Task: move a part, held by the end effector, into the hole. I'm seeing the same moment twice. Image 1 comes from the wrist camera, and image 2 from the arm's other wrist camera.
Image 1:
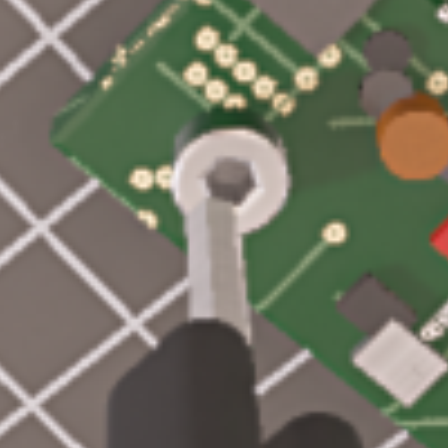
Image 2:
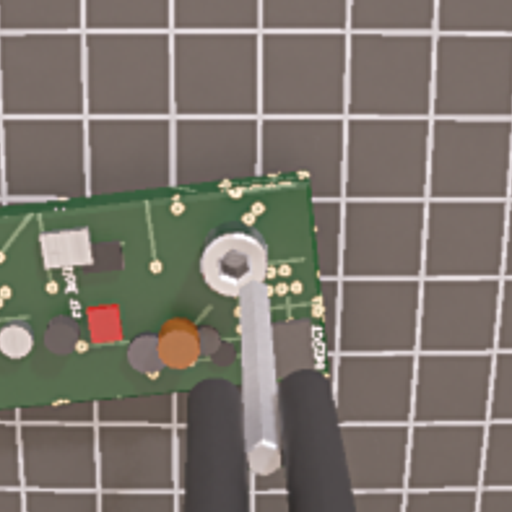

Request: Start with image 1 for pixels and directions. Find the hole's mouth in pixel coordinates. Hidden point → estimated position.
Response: (231, 184)

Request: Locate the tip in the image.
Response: (212, 219)

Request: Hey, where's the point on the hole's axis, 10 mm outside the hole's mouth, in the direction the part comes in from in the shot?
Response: (235, 226)

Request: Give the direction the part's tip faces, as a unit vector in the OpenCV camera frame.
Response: [0.02, -0.33, 0.94]

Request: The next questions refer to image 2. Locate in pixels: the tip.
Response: (253, 293)

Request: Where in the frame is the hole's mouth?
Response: (234, 266)

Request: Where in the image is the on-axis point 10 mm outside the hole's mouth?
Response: (235, 290)

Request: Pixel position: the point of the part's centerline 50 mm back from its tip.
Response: (264, 453)

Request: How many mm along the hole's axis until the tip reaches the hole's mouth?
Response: 12 mm

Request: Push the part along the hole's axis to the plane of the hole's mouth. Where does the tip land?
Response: (251, 264)

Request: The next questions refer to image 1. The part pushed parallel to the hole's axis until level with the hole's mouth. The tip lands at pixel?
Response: (208, 167)

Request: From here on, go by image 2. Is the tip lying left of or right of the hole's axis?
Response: right

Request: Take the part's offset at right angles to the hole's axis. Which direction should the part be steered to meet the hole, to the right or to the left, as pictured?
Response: It should be steered to the left.

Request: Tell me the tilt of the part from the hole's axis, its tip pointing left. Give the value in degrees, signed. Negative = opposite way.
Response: 0

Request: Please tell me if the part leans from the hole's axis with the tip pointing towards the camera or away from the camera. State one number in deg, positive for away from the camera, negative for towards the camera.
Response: 0

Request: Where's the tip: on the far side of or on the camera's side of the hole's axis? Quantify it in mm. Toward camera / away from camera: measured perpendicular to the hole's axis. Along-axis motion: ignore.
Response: 0 mm
